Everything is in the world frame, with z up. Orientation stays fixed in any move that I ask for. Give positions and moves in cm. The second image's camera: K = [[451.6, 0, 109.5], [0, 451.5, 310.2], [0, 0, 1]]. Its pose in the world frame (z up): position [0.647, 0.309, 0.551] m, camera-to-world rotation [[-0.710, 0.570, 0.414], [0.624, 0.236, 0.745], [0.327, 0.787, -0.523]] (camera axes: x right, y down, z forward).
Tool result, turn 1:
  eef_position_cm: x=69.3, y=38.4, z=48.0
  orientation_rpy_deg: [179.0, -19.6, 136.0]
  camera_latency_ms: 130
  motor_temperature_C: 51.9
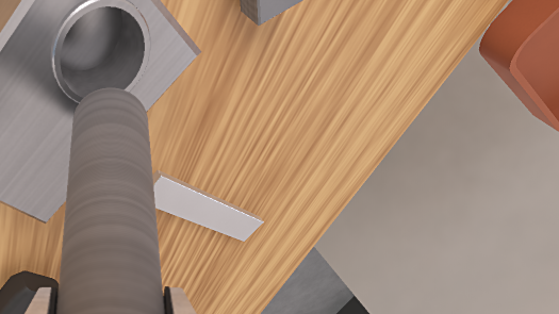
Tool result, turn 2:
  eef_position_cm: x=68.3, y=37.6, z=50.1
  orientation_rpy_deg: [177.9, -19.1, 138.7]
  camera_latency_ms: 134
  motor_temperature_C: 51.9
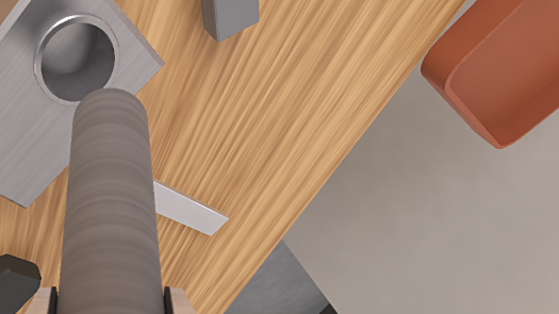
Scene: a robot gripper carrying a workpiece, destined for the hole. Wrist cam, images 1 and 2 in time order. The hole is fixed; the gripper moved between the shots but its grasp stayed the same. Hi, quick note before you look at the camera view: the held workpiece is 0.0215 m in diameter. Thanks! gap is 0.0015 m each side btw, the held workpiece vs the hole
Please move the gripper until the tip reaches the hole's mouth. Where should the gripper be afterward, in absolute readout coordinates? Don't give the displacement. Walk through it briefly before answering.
Now at x=68.3, y=37.6, z=50.1
Move by x=-0.1, y=-0.2, z=-3.0
x: 68.3 - 0.1 = 68.2
y: 37.6 - 0.2 = 37.4
z: 50.1 - 3.0 = 47.1
Final answer: x=68.2, y=37.4, z=47.1
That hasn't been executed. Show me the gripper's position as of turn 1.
x=69.3, y=38.4, z=48.0
